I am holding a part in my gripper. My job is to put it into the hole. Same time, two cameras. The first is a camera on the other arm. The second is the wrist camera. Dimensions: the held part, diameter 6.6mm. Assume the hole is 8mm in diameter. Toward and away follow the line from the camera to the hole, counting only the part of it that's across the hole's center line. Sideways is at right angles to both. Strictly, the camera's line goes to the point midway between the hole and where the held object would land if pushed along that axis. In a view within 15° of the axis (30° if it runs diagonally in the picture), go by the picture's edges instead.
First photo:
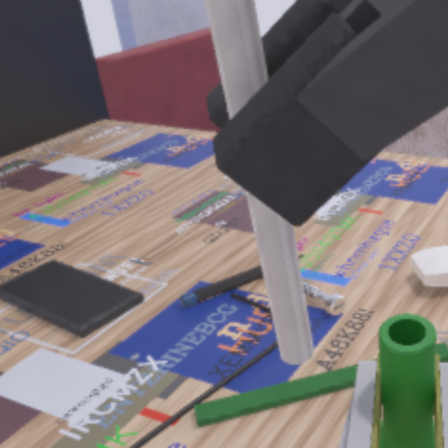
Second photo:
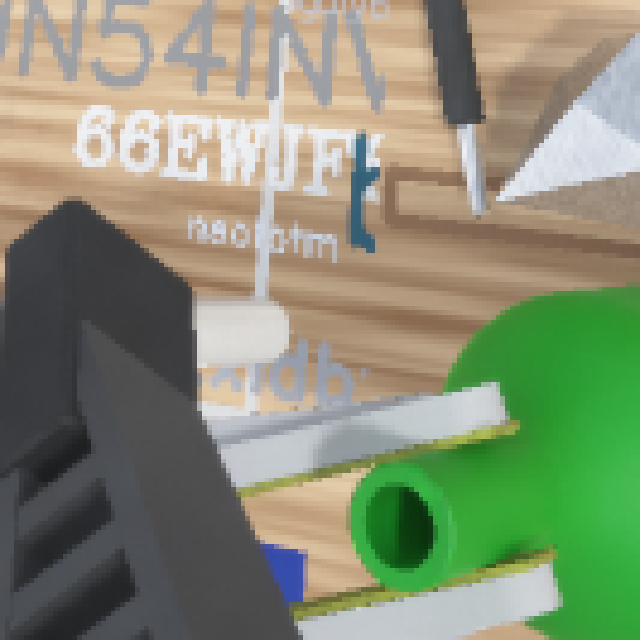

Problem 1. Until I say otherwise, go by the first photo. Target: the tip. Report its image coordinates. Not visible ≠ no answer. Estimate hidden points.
(297, 352)
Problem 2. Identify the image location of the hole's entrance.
(407, 331)
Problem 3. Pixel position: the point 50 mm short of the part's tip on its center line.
(251, 113)
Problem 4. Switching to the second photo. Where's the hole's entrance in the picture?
(399, 526)
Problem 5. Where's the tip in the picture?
(263, 330)
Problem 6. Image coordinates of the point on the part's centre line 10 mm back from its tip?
(218, 331)
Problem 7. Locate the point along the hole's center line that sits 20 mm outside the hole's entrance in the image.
(309, 555)
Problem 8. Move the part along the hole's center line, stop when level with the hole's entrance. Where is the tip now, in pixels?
(275, 329)
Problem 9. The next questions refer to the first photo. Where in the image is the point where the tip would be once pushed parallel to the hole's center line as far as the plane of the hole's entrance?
(299, 362)
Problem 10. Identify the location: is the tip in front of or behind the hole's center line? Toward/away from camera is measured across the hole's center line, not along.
in front
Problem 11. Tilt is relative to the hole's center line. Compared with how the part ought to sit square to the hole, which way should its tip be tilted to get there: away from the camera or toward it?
Away from the camera
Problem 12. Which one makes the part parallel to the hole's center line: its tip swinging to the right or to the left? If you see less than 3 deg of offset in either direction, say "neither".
neither
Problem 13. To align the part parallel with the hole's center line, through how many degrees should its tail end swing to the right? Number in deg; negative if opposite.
1
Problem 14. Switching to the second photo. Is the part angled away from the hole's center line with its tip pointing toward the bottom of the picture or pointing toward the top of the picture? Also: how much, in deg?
down, 2 deg
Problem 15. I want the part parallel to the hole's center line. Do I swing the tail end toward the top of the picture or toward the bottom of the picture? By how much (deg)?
down, 2 deg
